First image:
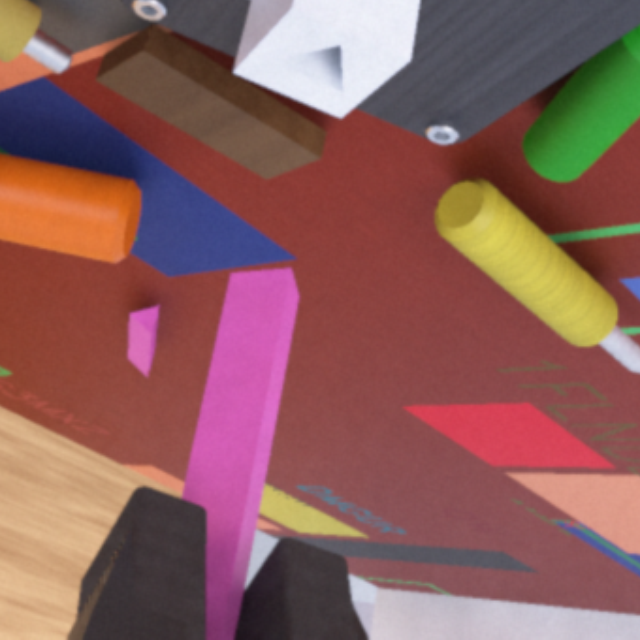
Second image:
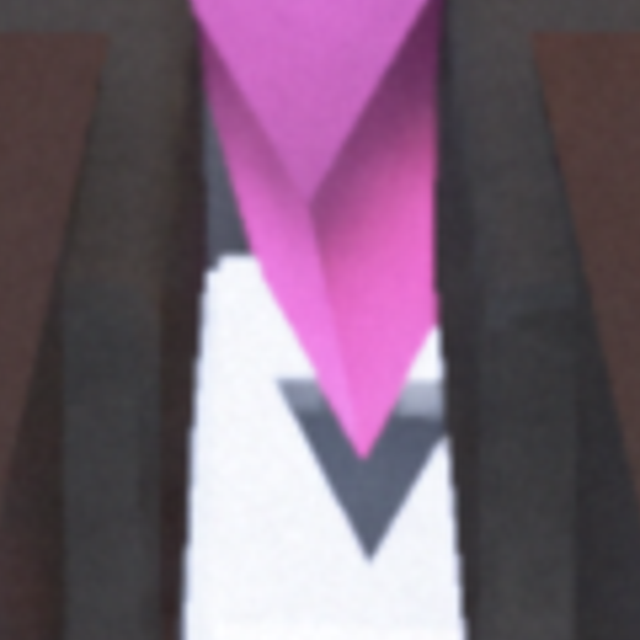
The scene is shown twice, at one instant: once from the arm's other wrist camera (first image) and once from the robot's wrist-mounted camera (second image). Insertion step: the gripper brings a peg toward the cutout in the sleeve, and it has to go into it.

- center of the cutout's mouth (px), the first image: (318, 66)
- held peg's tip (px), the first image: (273, 279)
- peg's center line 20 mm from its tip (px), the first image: (240, 447)
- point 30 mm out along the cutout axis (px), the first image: (275, 269)
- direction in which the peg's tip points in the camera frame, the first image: [0.22, -0.85, 0.49]
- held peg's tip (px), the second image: (362, 338)
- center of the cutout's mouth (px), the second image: (372, 439)
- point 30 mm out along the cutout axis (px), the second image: (362, 343)
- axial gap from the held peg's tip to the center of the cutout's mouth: 31.3 mm
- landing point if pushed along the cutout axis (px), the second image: (372, 439)
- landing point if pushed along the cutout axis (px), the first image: (317, 66)

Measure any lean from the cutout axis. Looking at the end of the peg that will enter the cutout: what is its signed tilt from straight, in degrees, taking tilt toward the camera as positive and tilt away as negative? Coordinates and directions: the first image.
3°

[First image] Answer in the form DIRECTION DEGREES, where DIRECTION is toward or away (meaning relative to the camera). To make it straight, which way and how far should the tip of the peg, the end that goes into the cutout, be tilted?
away 3

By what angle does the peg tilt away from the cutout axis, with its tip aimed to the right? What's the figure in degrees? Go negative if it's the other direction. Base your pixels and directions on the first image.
0

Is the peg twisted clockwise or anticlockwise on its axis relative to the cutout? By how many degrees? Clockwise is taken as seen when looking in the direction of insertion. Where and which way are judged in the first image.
2° anticlockwise

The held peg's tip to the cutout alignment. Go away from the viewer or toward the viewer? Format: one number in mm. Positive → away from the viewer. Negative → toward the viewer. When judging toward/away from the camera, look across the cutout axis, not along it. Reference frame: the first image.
0.0
